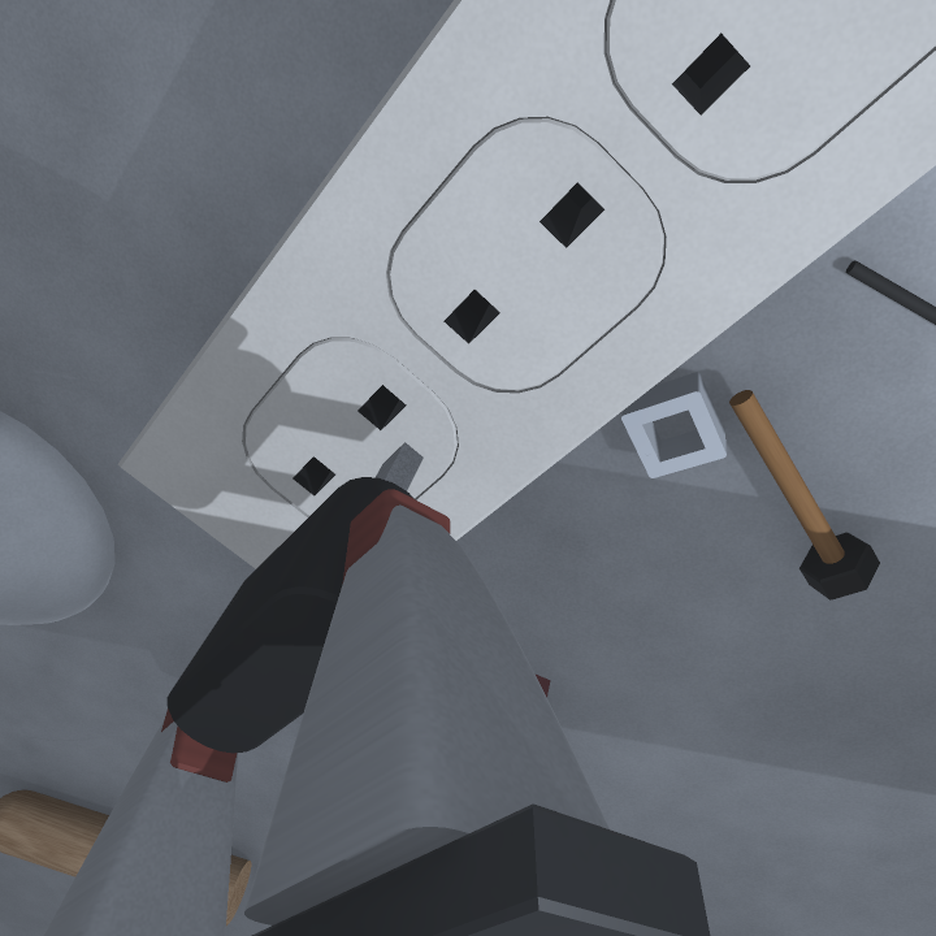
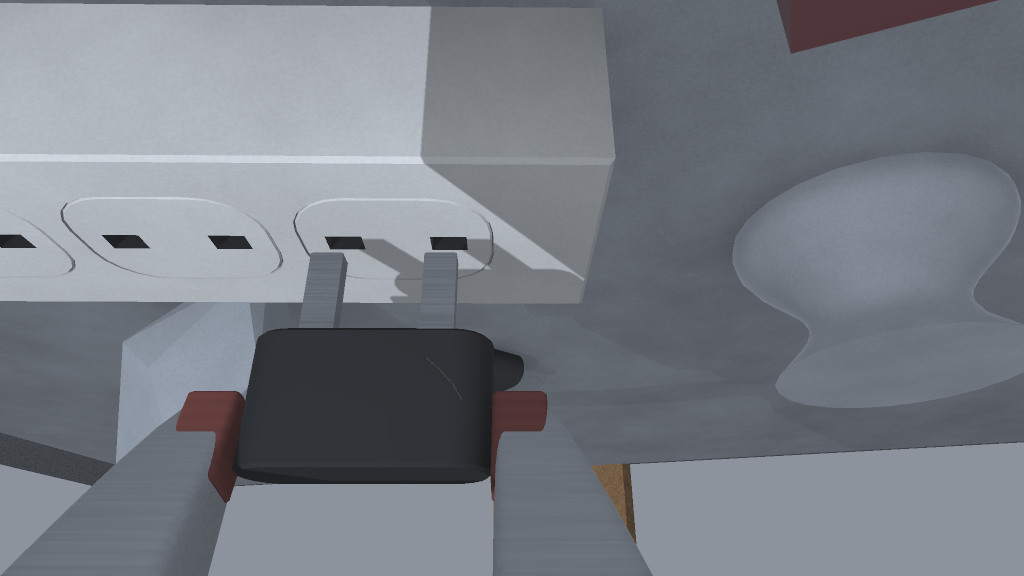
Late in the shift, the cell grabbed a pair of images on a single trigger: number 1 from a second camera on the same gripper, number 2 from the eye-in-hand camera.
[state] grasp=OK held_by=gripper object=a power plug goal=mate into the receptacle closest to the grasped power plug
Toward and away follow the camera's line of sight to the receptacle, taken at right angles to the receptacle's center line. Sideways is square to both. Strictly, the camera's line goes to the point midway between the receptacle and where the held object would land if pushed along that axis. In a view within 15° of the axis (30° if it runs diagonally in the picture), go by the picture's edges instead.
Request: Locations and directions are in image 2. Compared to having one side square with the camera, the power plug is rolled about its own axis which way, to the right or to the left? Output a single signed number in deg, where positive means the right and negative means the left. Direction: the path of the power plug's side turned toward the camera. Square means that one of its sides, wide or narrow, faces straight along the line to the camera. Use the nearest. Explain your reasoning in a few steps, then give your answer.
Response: Across its leading end, its midline runs from x=313, y=256 to x=457, y=256
Square to the camera, that would run from x=311, y=248 to x=457, y=263
So it's rolled about 13° to the left
Answer: -13
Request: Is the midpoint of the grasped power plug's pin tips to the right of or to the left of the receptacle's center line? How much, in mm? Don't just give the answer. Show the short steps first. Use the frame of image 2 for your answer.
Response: Leading end at x=385, y=256, receptacle at x=397, y=243
Gap along the axis ≈ 7.6 mm
Pushed straight in, it lands at x=389, y=223
Its miss has a component of 10.0 px to the left
Scale that way ≈ 4.91 px/mm
Offset = 10.0 / 4.91 = 2.0 mm
Answer: 2.0 mm left
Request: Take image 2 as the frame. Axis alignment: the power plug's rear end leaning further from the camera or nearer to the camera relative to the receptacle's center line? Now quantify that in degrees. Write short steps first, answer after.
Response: If it were straight, the power plug would be seen about 60° from end-on
It's seen about 60° from end-on
Its rear end leans 60 - 60 = 0°
Answer: 0°
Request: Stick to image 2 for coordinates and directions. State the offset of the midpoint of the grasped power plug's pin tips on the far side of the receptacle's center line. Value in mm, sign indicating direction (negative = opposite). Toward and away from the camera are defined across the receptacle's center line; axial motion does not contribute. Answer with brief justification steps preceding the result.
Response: Image 2: leading end at x=385, y=256, receptacle at x=397, y=243
Image 1: leading end at x=367, y=493, receptacle at x=346, y=443
Let g be the gap along the axis, d the offset away from image 2's camera, and s the offset to the right in image 2
s ≈ -2.0 mm
In image 2 it looks 2.7 mm out along the axis: 0.86 g + 0.51 d = 2.7
In image 1 it looks 7.6 mm across the axis (right is positive): -0.94 d - 0.35 s = 7.6
Solving: g = 7.5 mm, d = -7.3 mm
Answer: -7.3
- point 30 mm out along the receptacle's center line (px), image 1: x=276, y=551
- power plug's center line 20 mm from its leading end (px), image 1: x=324, y=569
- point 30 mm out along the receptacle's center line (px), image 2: x=384, y=377
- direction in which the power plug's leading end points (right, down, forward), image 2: [0.00, -0.89, 0.46]
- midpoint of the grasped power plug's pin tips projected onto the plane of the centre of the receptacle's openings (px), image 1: x=380, y=469
